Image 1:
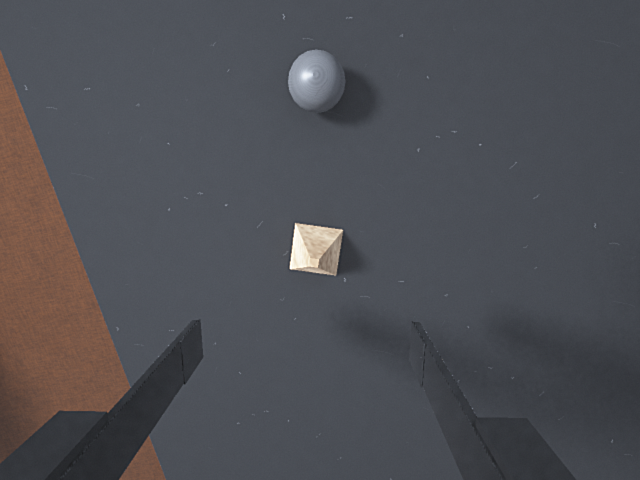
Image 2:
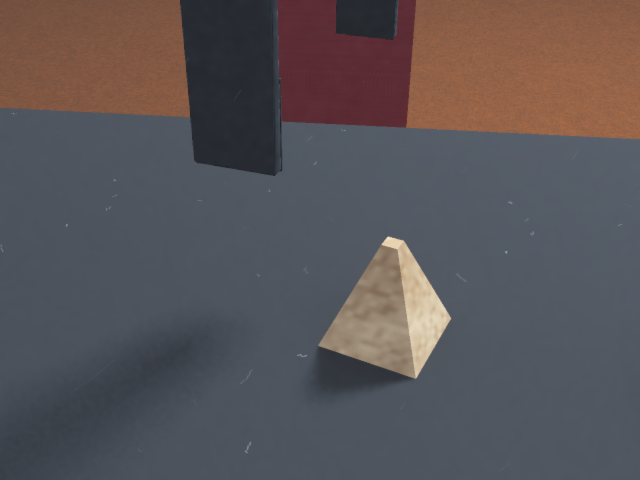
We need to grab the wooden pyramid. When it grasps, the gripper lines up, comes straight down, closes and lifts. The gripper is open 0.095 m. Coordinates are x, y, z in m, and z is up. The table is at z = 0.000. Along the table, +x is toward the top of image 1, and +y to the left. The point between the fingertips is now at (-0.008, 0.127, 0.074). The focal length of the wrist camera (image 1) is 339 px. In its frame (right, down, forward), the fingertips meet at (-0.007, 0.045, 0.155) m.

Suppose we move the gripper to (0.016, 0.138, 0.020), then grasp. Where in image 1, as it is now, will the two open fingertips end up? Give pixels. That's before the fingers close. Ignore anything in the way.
(214, 256) and (372, 257)

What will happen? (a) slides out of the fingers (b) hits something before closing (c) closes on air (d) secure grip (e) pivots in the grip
d

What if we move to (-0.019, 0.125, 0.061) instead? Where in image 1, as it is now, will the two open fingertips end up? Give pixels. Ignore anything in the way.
(217, 345) and (406, 347)

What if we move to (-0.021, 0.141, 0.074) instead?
(174, 362) and (378, 365)
